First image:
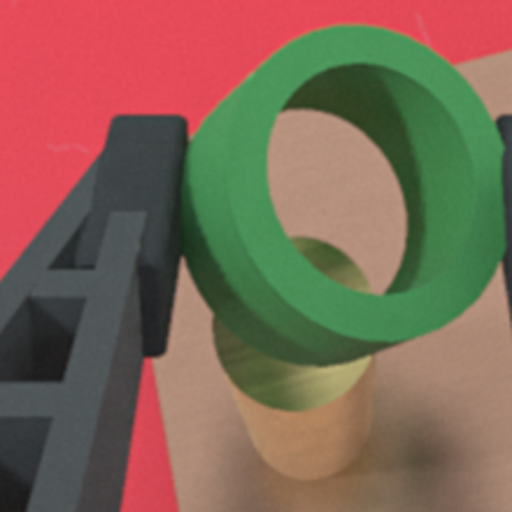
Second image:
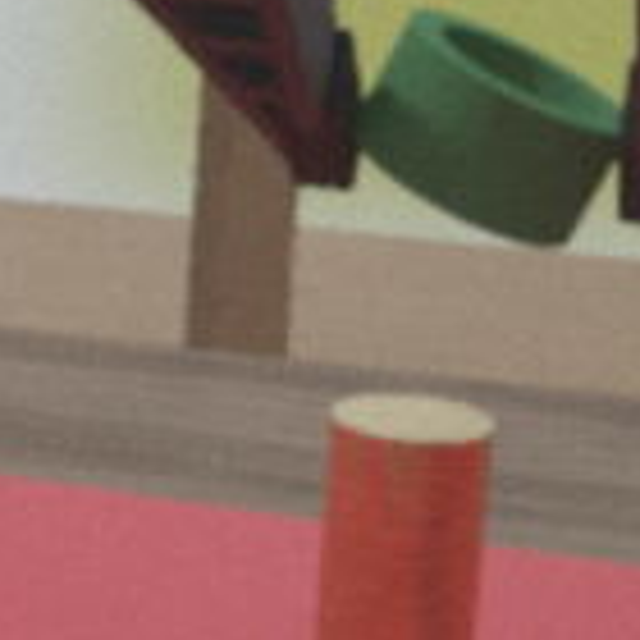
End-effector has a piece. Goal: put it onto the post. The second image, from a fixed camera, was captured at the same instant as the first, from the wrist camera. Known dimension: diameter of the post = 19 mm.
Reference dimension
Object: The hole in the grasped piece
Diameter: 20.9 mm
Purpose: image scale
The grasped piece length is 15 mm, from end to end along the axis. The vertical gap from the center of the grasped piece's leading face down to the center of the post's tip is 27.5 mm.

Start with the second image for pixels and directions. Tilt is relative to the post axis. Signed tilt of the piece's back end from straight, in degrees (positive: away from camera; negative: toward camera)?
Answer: -4°
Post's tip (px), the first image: (294, 320)
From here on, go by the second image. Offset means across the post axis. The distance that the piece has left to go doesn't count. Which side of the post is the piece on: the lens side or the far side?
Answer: the far side
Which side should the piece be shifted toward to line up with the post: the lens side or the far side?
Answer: the lens side
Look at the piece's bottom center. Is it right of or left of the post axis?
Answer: Right
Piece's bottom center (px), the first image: (311, 213)
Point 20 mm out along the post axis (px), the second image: (426, 252)
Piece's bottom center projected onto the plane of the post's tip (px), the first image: (318, 279)
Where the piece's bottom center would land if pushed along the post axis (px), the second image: (439, 410)
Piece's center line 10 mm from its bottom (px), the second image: (499, 111)
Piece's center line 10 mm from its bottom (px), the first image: (350, 188)
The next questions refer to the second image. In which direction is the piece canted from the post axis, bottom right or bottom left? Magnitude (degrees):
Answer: 23 degrees left
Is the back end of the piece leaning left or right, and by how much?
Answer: Right, 23°
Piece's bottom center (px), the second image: (458, 185)
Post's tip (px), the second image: (412, 417)
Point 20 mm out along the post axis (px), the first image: (287, 278)
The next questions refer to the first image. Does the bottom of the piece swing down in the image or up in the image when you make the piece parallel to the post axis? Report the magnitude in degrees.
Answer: 2 degrees down
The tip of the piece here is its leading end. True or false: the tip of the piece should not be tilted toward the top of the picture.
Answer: True
